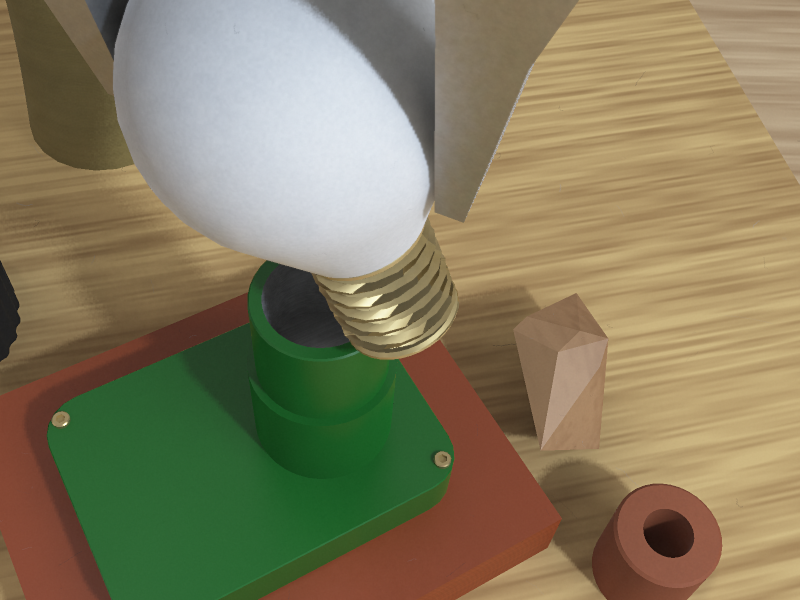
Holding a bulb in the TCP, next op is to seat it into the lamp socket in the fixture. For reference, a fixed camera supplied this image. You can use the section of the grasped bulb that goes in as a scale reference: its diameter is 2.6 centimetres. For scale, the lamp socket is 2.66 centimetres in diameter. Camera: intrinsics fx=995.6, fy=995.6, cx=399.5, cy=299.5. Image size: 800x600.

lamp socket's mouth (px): [321, 297]
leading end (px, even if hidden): [402, 315]
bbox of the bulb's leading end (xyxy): [350, 274, 455, 358]
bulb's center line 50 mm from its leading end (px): [316, 133]
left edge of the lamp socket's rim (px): [261, 295]
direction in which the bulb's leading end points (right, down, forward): [0.31, 0.66, 0.69]
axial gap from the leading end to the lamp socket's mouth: 9.3 mm
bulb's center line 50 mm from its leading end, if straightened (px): [418, 154]
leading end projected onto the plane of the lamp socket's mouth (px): [400, 338]
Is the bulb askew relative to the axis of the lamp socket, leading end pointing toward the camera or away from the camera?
toward
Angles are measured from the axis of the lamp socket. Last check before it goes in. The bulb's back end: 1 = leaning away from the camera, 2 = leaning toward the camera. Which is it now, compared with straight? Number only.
1
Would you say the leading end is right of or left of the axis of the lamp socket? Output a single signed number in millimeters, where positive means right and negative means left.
+17.9
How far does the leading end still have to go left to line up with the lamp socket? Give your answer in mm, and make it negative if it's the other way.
+17.9
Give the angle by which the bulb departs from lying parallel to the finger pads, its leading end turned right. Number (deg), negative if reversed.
+23
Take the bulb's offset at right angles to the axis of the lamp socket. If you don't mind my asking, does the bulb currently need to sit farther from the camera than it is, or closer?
farther
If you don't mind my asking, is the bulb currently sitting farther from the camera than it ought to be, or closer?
closer
